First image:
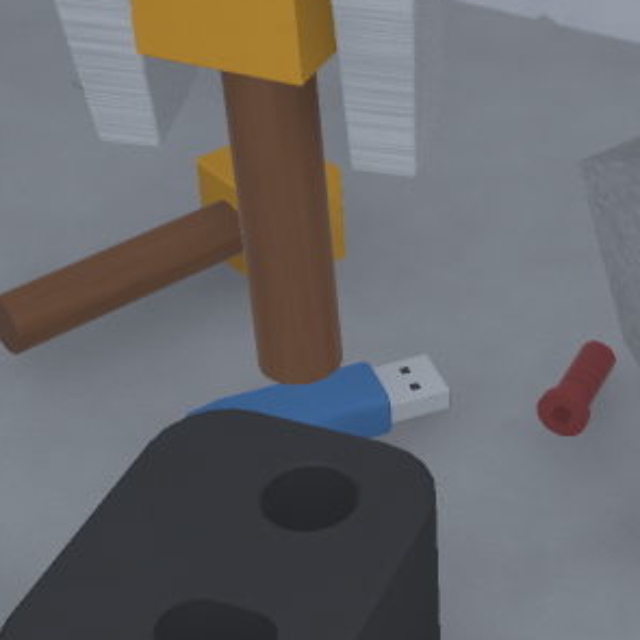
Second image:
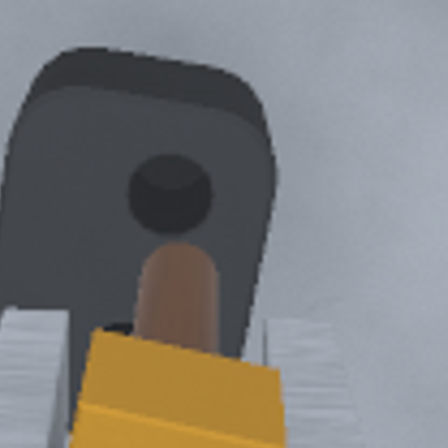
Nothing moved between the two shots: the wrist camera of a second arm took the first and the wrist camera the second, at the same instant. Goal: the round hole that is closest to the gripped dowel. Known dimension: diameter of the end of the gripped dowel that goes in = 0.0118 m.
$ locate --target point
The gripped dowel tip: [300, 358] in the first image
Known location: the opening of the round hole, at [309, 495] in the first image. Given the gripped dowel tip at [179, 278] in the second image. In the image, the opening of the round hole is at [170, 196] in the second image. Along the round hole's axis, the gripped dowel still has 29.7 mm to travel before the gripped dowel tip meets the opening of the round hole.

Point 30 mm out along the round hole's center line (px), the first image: [296, 338]
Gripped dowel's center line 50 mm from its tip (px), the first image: [265, 41]
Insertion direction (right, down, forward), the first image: [-0.04, 0.81, 0.59]
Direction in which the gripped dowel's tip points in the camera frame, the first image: [-0.01, 0.81, 0.59]
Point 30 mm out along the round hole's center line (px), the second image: [168, 255]
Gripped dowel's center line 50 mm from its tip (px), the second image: [167, 426]
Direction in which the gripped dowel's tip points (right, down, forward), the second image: [0.08, -0.24, 0.97]
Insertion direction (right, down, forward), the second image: [0.06, -0.24, 0.97]
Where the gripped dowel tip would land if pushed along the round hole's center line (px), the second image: [179, 218]
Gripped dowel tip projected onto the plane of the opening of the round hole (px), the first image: [313, 514]
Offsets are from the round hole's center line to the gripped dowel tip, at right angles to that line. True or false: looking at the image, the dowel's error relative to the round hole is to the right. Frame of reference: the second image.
True
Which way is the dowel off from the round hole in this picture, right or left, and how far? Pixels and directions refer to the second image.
Right, 2 mm
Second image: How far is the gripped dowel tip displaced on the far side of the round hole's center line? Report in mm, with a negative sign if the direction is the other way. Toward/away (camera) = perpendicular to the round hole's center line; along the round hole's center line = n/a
4
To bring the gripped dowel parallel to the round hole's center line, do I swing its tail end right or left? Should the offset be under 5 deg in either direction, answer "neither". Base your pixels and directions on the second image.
neither
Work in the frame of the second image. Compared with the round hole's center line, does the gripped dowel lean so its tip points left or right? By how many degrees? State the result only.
Right, 1 deg
